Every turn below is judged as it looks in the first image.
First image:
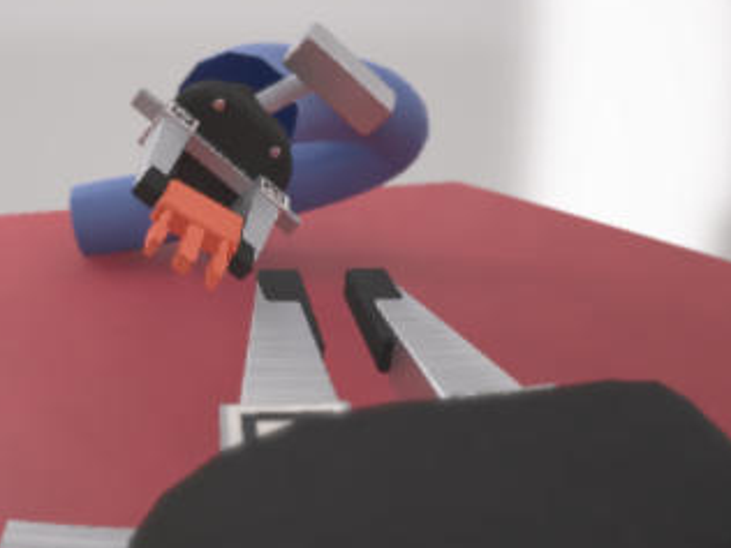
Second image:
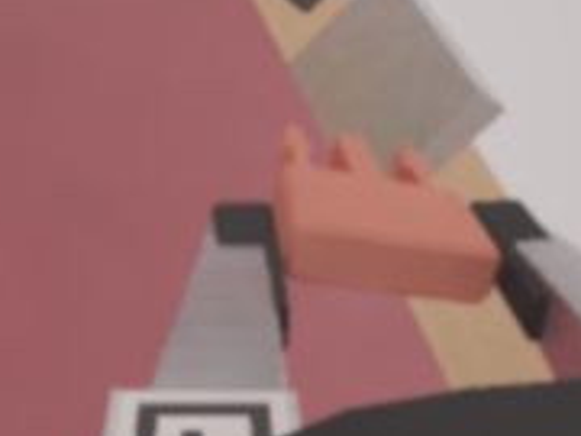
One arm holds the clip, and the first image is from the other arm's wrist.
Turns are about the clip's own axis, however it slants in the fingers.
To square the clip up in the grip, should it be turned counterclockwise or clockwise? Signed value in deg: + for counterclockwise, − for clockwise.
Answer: -10.4
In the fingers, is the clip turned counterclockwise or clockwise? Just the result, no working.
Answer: Counterclockwise
